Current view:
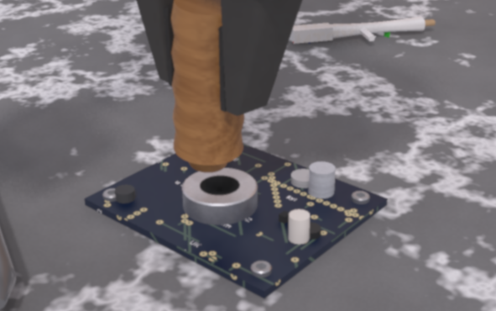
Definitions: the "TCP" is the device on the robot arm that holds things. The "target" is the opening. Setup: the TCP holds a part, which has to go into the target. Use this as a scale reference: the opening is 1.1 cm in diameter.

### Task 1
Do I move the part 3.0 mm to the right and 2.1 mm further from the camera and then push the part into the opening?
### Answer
Not yet. Swing the part's top 2 deg to the left and 5 deg further from the camera, pivoting on its tip. Then make that move, and push it straight in.
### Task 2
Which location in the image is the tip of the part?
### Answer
[208, 162]
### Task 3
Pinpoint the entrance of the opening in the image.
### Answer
[219, 185]
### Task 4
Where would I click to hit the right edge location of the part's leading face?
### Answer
[226, 162]
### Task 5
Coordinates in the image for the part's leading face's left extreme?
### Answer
[189, 162]
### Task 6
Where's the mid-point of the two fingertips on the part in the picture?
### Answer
[211, 93]
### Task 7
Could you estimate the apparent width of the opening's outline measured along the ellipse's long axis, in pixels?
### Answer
40 px
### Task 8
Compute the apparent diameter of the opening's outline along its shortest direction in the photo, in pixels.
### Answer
20 px
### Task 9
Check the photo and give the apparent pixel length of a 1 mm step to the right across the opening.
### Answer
3.7
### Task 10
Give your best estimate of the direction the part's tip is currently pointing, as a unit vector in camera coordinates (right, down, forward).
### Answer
[-0.04, 0.83, 0.55]
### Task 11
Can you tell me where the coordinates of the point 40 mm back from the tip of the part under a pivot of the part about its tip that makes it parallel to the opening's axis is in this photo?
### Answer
[203, 15]
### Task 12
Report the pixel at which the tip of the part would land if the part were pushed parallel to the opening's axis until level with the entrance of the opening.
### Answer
[208, 189]
